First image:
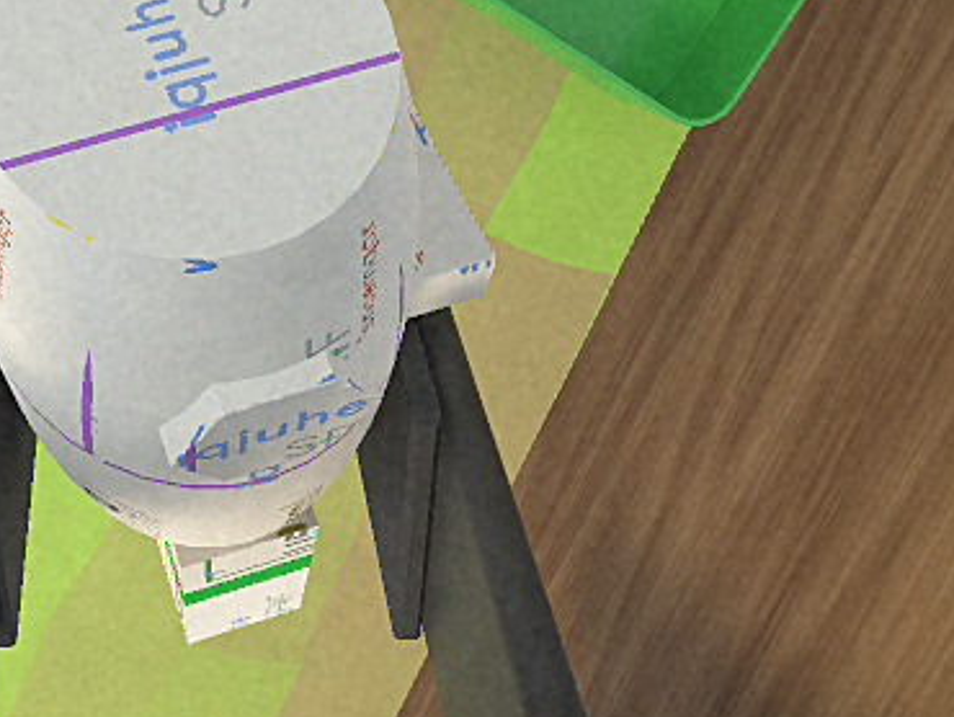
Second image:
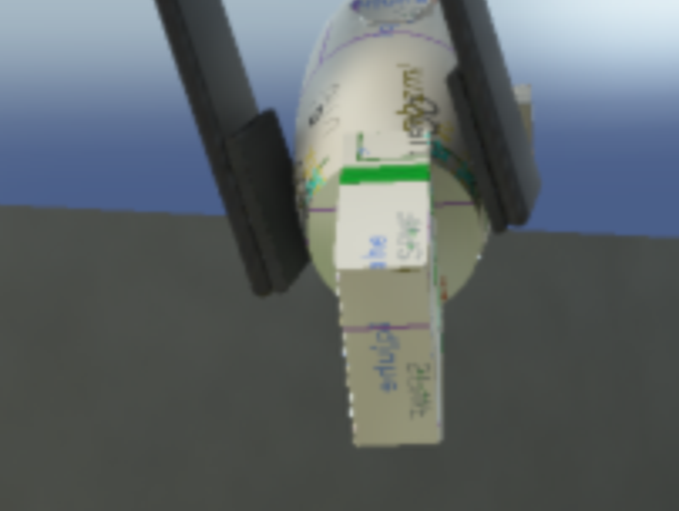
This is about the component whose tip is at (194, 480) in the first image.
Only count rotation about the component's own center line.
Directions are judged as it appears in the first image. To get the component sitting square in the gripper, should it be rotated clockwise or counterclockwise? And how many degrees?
Clockwise, 16°
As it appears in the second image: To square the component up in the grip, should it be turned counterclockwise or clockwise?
Counterclockwise
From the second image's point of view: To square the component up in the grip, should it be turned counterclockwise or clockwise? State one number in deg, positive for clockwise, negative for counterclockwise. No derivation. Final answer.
-16
